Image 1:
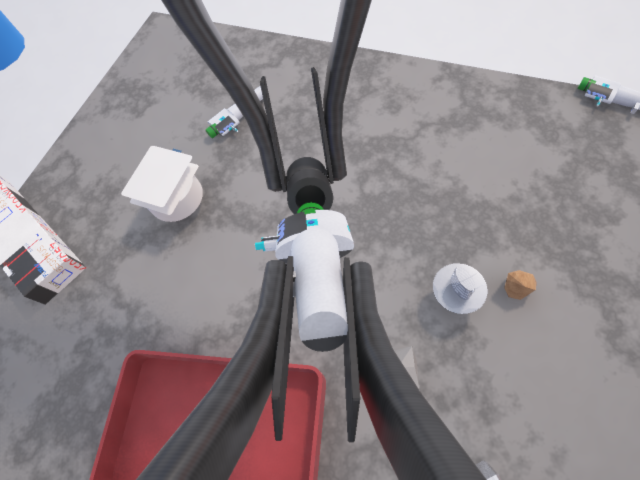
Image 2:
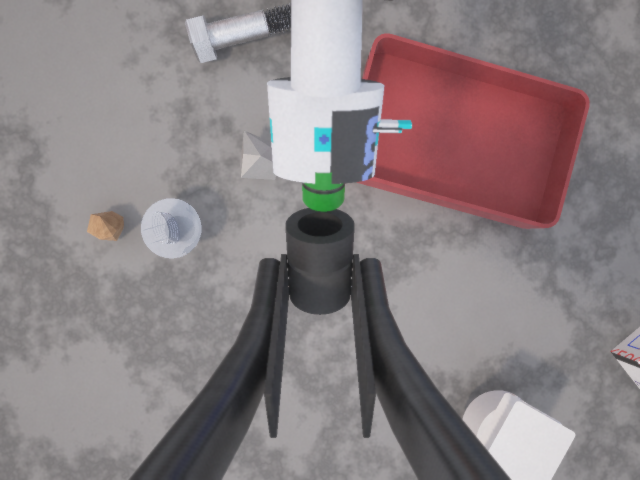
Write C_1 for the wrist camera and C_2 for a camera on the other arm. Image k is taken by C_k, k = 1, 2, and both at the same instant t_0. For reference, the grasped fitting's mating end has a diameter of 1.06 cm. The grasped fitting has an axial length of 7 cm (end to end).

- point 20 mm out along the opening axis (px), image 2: (320, 147)
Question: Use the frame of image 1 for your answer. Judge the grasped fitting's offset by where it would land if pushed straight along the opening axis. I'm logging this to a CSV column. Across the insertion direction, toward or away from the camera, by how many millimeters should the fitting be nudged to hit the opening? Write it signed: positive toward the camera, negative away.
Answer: 4.7
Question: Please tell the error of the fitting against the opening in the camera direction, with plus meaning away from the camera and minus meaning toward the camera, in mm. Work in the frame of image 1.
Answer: +4.7 mm
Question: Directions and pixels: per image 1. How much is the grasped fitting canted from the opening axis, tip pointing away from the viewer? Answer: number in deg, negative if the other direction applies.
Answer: 6
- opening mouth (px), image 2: (320, 224)
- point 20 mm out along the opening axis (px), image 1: (314, 224)
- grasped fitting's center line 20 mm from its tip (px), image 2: (324, 124)
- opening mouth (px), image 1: (310, 199)
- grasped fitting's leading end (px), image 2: (323, 199)
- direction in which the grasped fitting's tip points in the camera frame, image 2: [-0.01, 0.76, 0.65]
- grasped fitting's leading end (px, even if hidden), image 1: (310, 215)
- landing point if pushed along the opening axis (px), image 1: (310, 210)
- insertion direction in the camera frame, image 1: [-0.09, -0.50, 0.86]
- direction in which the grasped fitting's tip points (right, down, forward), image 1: [-0.06, -0.41, 0.91]
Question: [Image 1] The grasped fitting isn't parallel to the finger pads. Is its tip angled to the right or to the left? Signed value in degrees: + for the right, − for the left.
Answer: -4
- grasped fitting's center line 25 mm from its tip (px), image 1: (314, 244)
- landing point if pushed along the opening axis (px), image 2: (323, 214)
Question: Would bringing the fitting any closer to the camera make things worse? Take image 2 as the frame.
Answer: No
